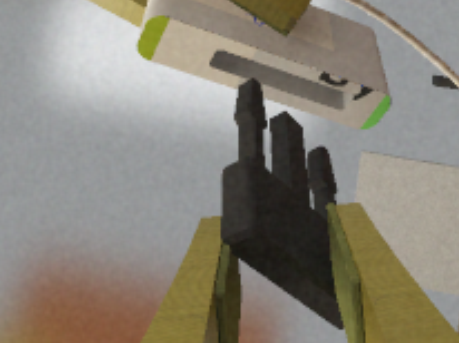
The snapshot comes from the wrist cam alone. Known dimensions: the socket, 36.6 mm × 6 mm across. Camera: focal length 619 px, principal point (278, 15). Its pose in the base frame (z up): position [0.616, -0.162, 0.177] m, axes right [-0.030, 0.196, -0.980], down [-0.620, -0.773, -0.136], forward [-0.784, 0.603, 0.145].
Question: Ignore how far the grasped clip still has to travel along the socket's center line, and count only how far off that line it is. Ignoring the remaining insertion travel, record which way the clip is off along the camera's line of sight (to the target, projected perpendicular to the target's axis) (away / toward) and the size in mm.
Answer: Away, 4 mm

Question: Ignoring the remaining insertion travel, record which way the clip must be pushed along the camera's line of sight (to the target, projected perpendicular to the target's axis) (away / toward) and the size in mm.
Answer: Toward, 4 mm

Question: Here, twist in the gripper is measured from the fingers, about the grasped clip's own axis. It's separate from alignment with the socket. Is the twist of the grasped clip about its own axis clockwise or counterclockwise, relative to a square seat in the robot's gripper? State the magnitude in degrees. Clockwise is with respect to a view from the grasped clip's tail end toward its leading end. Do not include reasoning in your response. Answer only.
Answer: Counterclockwise, 32°

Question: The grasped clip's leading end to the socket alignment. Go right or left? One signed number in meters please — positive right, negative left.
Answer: 0.000

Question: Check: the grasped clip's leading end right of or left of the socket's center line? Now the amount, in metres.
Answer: 0.000 m

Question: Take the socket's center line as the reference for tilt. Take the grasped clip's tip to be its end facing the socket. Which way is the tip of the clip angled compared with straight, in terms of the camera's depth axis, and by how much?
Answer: Toward the camera, 2°

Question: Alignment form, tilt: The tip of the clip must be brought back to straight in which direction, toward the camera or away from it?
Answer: The tip must be brought back 2° away from the camera.

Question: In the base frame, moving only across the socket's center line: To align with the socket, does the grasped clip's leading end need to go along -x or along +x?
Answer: +x

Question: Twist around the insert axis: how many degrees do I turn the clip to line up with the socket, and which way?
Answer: 30°, counterclockwise

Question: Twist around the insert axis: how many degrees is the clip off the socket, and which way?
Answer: 30°, clockwise

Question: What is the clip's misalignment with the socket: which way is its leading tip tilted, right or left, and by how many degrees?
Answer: Left, 2 degrees

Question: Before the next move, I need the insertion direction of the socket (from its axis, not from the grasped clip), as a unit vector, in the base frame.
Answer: [-0.27, 0.94, 0.22]

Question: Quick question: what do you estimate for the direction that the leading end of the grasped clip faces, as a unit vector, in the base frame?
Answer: [-0.24, 0.94, 0.25]

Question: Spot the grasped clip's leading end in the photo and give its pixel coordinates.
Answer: (285, 121)

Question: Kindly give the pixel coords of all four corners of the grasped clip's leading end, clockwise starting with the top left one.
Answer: (237, 86), (253, 77), (329, 152), (314, 159)

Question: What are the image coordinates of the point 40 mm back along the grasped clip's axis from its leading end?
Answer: (299, 284)

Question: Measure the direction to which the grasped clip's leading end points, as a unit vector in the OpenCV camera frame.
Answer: [-0.05, -0.61, 0.79]

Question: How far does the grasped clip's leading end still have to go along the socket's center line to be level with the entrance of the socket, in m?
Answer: 0.010 m

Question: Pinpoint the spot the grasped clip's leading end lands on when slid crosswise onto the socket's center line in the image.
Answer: (284, 109)

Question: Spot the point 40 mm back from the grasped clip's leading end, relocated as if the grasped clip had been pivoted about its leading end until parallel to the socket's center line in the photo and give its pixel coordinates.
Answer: (293, 281)

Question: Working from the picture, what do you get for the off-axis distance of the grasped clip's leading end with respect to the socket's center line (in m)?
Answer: 0.004 m
